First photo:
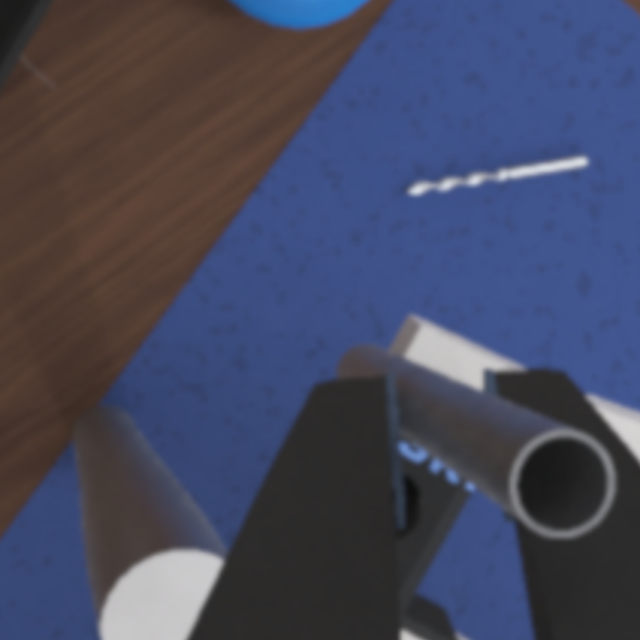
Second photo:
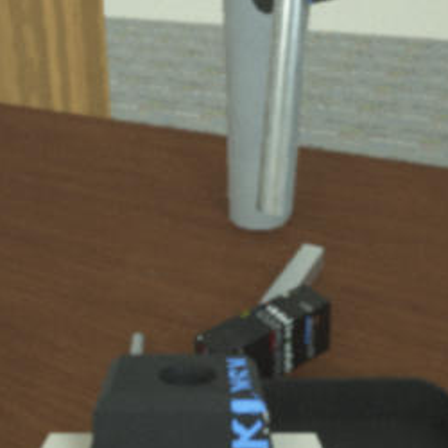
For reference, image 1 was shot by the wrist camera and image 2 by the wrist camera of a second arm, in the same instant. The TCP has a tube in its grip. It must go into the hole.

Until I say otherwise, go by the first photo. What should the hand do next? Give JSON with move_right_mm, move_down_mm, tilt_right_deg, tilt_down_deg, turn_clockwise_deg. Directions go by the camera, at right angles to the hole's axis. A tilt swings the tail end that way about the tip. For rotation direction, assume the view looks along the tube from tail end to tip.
{"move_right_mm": 2.7, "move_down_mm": 22.3, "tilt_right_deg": -9, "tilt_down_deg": 0, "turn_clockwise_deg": 0}
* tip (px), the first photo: (365, 372)
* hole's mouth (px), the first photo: (385, 505)
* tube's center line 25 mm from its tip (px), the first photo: (399, 391)
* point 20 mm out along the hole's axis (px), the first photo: (386, 532)
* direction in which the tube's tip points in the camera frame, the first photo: [-0.22, -0.03, 0.98]
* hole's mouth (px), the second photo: (187, 375)
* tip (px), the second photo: (274, 210)
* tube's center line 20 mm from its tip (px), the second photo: (282, 116)
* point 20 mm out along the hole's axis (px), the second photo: (187, 266)
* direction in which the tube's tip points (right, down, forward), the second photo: [-0.08, 1.00, 0.05]
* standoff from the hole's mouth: 2.9 cm
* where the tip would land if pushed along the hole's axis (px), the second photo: (275, 351)
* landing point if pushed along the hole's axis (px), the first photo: (366, 354)

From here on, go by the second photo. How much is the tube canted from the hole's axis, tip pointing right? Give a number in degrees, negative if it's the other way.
-5.0

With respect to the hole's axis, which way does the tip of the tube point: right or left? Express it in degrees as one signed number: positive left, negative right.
5.0
